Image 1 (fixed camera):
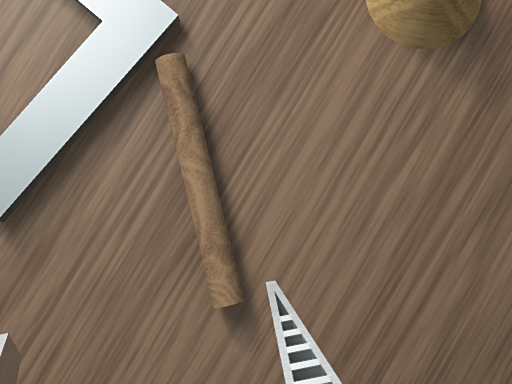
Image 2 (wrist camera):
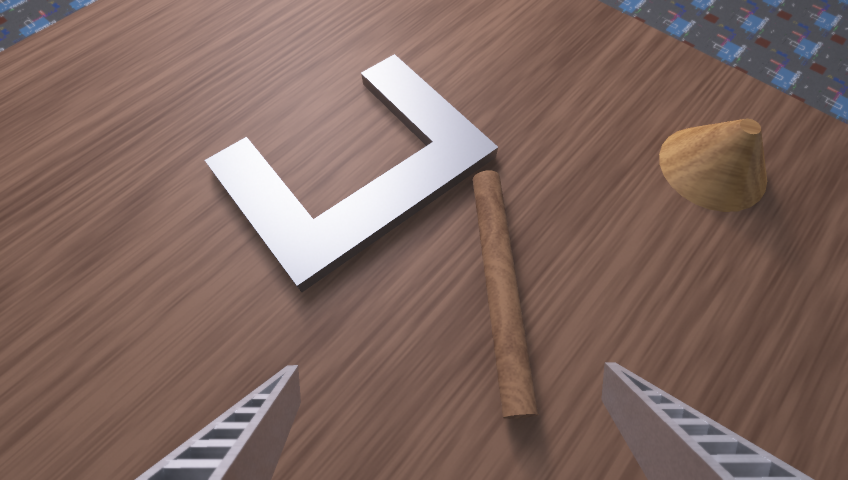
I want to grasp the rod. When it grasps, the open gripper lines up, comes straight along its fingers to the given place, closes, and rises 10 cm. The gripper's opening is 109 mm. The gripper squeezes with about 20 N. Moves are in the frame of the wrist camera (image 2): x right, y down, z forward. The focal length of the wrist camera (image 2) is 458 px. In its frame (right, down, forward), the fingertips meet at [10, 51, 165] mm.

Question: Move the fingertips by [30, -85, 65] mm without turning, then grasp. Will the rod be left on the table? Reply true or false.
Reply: true

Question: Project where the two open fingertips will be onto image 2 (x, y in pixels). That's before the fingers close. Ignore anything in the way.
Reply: [395, 173] and [612, 172]
